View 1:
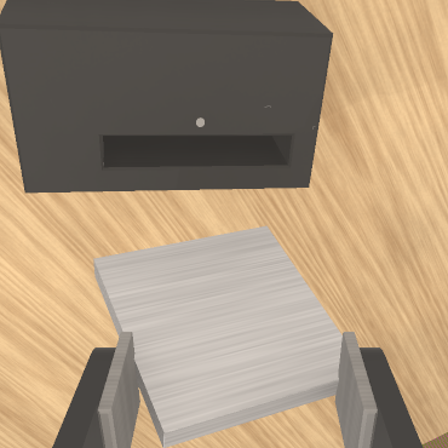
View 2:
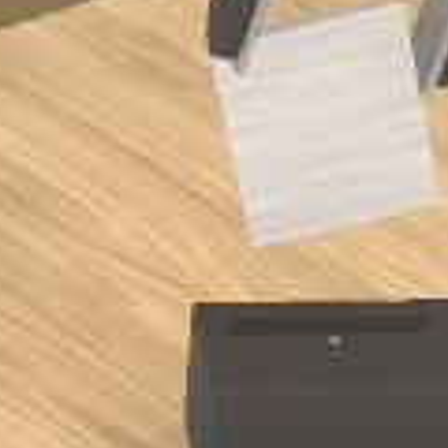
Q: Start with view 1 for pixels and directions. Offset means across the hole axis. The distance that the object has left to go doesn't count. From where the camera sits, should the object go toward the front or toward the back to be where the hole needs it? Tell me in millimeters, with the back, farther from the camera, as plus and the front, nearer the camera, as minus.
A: -15 mm
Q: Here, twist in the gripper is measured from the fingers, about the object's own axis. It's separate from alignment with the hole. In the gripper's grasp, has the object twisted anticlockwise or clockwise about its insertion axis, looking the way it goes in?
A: Clockwise
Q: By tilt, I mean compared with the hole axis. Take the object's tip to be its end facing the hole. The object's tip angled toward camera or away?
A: toward
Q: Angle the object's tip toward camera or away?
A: away
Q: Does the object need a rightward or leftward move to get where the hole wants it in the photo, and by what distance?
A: Rightward, 9 mm
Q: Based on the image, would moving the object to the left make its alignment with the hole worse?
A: Yes
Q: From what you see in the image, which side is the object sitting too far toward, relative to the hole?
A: The left
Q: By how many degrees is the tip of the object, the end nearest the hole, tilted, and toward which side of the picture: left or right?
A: 11° to the left
